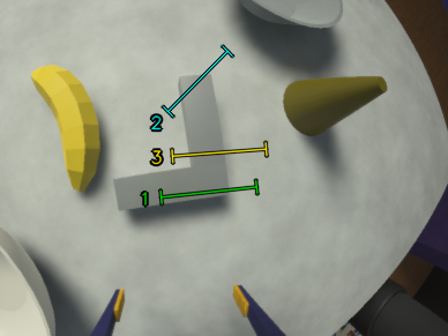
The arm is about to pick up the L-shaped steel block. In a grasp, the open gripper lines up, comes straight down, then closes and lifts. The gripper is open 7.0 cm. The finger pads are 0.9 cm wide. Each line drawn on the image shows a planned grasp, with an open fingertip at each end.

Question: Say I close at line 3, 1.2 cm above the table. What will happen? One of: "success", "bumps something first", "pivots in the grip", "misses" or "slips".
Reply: success
